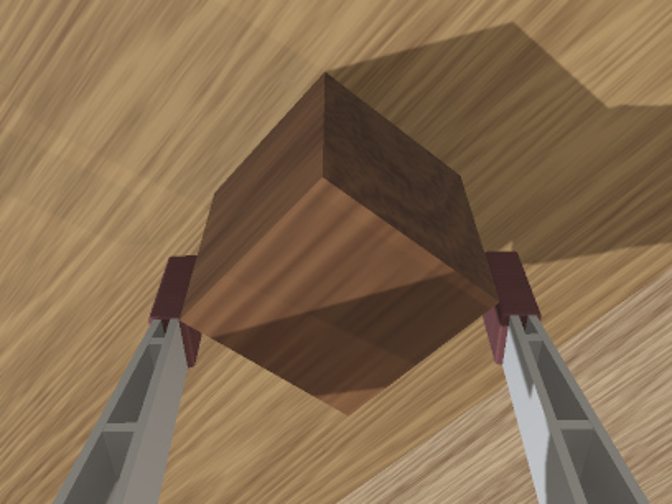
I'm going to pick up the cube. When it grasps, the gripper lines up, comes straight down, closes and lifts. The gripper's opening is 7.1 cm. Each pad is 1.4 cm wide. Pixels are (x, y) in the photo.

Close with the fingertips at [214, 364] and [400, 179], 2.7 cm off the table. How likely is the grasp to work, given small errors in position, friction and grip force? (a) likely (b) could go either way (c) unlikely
b
